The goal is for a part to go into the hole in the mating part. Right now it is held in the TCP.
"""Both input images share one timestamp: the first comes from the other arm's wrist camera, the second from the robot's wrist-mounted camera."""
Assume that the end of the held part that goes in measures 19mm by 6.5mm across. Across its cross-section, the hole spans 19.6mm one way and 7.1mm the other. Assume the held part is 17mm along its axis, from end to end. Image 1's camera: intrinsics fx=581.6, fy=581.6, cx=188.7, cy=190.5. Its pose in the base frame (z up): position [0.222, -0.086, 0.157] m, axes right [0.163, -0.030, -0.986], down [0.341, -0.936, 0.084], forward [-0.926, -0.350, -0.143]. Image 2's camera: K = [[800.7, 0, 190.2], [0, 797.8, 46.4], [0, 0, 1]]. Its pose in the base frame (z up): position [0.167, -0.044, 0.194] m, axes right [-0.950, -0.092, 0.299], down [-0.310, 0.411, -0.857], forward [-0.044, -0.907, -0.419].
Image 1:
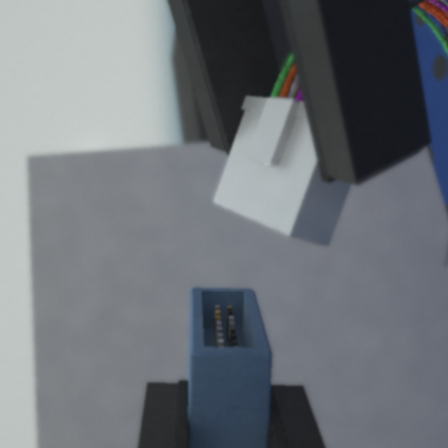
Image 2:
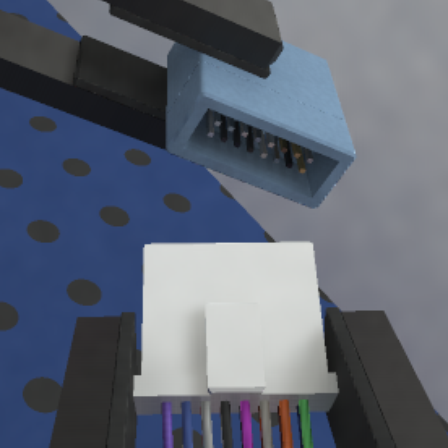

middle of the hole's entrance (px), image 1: (226, 316)
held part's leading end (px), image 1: (265, 223)
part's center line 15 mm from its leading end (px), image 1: (303, 119)
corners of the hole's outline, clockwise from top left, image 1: (201, 290), (244, 291), (257, 347), (203, 346)
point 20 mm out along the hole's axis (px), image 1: (231, 183)
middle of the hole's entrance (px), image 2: (262, 154)
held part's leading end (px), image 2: (227, 253)
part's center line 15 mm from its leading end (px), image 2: (233, 388)
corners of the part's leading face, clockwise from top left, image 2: (144, 242), (312, 240), (305, 264), (146, 266)
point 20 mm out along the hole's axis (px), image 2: (279, 269)
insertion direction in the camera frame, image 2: [-0.02, -0.51, 0.86]
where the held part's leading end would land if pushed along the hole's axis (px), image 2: (220, 169)
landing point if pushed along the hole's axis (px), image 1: (260, 327)
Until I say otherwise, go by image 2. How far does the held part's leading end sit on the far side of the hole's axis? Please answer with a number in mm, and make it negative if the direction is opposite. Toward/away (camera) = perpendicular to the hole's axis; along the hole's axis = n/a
1.8
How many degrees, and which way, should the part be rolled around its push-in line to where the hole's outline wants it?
26.8° clockwise.
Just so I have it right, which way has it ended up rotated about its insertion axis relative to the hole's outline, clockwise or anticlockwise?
Anticlockwise
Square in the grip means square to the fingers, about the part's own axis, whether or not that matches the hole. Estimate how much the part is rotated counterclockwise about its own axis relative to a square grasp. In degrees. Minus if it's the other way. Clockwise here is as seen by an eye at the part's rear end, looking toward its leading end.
0.2
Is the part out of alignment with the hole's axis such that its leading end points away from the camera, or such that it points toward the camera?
toward
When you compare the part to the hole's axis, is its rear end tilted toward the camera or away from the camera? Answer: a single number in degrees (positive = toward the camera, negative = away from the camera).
-20.6
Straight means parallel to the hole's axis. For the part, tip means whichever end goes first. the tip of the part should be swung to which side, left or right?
left
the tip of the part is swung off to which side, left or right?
right
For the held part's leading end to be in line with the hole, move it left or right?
right
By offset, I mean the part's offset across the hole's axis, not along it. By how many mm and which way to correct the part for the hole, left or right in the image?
5.6 mm right
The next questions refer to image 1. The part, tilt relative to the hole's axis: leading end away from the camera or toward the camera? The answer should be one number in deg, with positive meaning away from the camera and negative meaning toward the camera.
-11.6
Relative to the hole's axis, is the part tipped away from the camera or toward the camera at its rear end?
away
